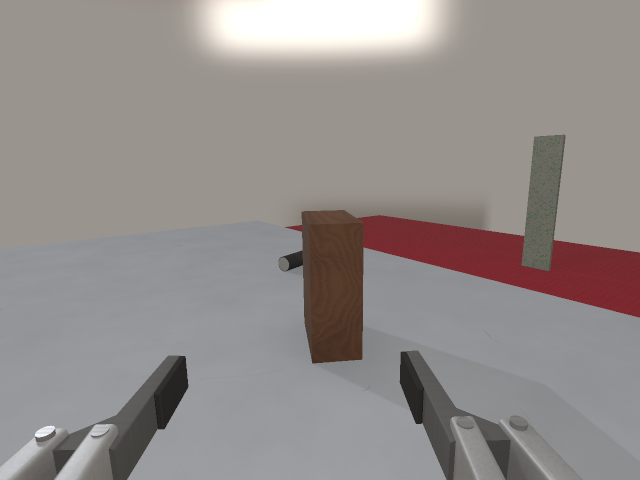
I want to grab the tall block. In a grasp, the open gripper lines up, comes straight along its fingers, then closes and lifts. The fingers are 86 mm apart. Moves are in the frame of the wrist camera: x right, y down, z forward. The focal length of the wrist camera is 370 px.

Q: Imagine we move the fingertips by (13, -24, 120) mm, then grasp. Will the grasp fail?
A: No.

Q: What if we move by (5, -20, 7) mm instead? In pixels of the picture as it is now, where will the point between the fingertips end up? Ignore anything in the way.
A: (307, 317)

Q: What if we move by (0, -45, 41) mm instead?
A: (299, 253)
